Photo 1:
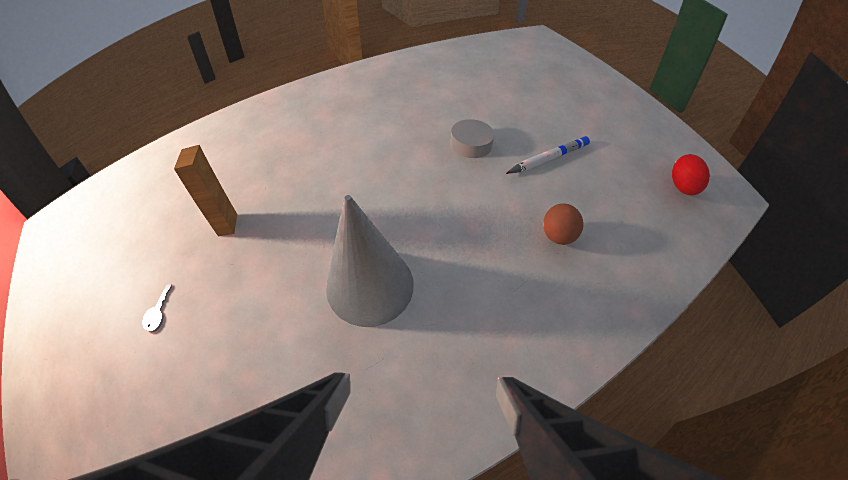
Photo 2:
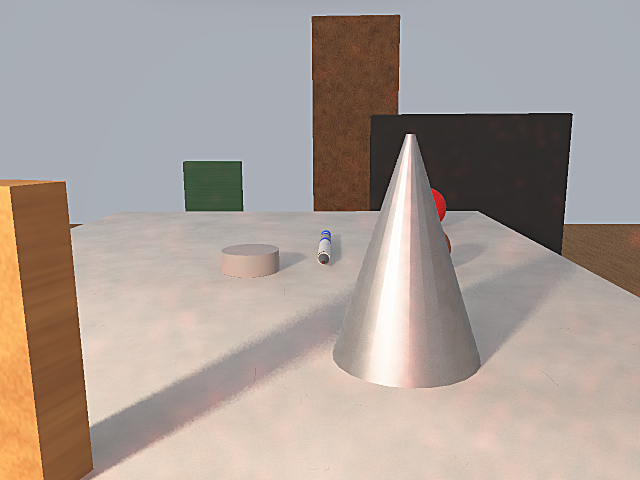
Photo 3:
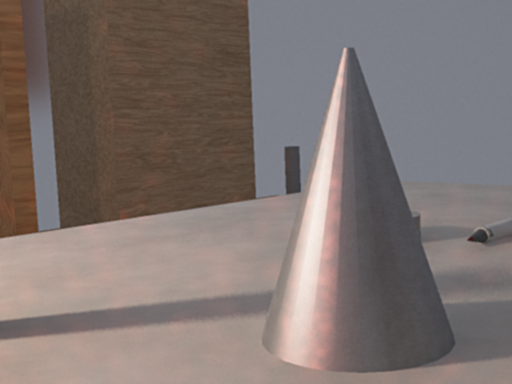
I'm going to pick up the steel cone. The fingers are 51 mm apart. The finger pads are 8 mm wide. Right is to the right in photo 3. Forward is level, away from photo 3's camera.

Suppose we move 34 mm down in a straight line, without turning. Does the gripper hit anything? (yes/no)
no
